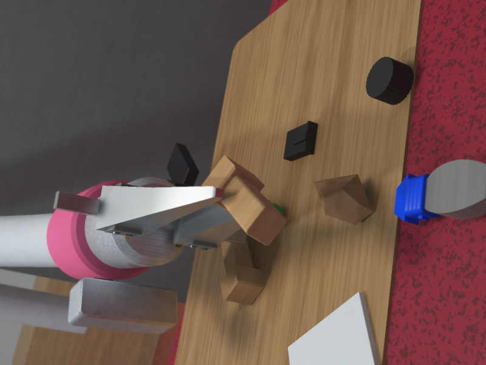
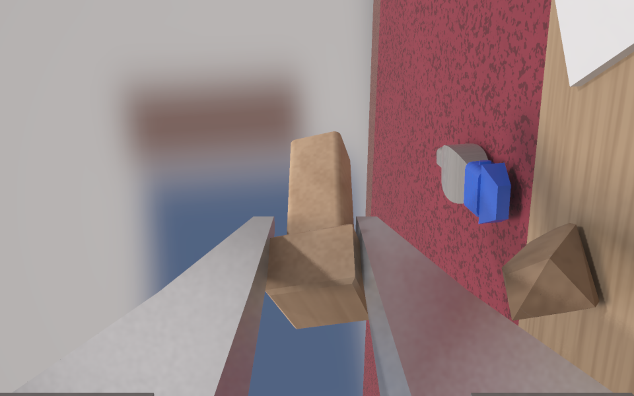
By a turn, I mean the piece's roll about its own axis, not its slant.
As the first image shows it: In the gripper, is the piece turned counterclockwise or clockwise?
Clockwise
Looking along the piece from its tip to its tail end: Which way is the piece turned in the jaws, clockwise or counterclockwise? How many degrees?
Clockwise, 17 deg
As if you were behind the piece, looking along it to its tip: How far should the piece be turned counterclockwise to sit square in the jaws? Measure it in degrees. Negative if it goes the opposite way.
-17
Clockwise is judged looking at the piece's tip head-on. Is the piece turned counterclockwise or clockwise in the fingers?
Clockwise
